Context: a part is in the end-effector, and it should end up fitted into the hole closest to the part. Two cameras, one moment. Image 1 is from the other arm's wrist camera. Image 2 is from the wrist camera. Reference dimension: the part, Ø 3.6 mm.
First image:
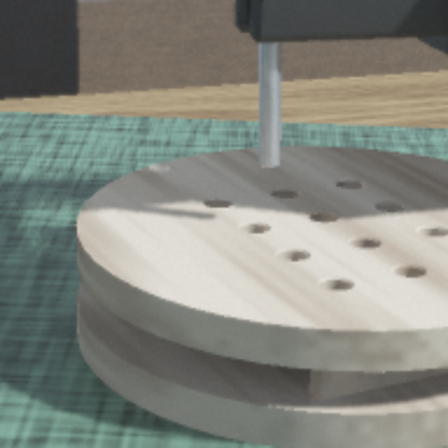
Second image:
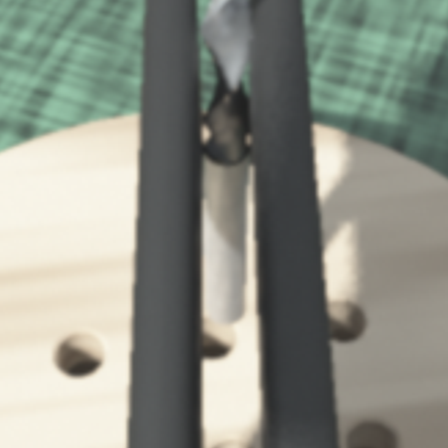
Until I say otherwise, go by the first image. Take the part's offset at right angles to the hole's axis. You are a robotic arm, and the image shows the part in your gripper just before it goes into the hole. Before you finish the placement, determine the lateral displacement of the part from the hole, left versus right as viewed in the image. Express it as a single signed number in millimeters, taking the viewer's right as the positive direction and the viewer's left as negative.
+2.2 mm
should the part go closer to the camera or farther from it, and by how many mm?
closer to the camera, 2.4 mm
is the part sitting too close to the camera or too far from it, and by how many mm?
too far from the camera, 2.4 mm
